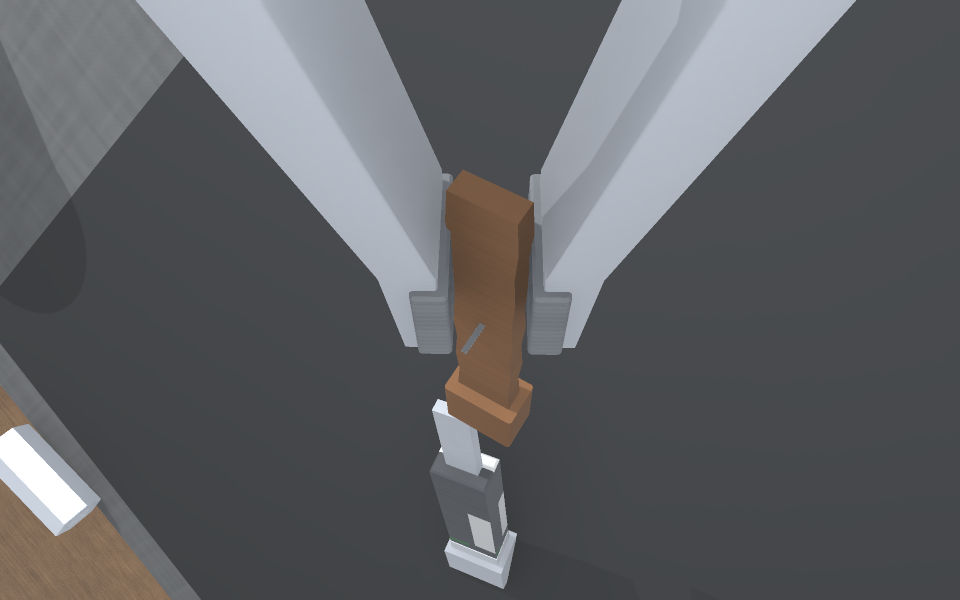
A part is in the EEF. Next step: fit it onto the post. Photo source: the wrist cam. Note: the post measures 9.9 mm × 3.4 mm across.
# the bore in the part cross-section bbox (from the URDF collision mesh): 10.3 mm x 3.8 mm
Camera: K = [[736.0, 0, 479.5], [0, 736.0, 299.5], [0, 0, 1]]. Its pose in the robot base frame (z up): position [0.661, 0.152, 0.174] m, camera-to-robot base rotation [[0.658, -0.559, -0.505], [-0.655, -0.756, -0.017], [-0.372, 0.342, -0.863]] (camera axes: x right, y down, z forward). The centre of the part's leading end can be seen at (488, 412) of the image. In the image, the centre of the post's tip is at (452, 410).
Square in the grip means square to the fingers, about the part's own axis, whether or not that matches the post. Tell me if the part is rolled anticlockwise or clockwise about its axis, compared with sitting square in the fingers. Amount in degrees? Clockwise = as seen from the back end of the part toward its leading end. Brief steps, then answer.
Across its leading end, its midline runs from (458, 395) to (519, 430)
Square in the fingers, that would run from (453, 412) to (524, 413)
So it's rolled about 30° clockwise
So: 30° clockwise

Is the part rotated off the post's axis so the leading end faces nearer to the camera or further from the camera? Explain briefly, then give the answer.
If it were straight, the part would be seen about 28° from end-on
It's seen about 22° from end-on
Its back end leans 28 - 22 = 6° nearer to the camera, so its leading end points further from the camera
So: Further

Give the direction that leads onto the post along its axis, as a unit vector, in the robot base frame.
[-0.69, -0.51, -0.52]

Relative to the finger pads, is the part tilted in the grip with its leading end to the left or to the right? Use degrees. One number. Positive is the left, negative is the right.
0

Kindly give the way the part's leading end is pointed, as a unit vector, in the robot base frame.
[-0.71, -0.40, -0.57]

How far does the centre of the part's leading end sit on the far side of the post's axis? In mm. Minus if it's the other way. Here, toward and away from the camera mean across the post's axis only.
-4.1

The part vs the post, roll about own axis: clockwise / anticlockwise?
Clockwise

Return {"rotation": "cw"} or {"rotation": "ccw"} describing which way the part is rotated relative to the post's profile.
{"rotation": "cw"}
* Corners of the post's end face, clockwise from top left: (437, 398), (473, 411), (468, 423), (431, 410)
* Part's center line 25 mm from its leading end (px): (488, 367)
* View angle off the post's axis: 29°
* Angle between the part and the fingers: 0°
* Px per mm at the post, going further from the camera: 3.6
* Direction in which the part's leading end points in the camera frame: [0.01, 0.51, 0.86]
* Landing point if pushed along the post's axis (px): (489, 419)
